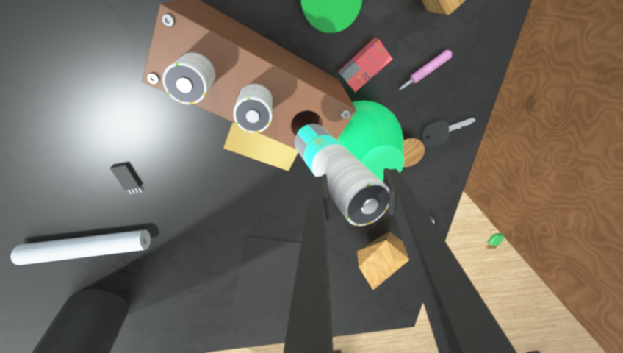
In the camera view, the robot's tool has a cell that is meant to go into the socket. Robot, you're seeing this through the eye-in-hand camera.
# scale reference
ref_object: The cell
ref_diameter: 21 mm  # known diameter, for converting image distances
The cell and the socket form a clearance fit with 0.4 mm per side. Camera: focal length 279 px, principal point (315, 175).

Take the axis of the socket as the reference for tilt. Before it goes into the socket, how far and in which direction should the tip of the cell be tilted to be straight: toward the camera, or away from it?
2° toward the camera
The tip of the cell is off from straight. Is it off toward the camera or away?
away
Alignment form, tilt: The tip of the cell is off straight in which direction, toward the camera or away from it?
The tip is off straight by 2° away from the camera.
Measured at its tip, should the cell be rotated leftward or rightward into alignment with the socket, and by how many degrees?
Rightward, 15°
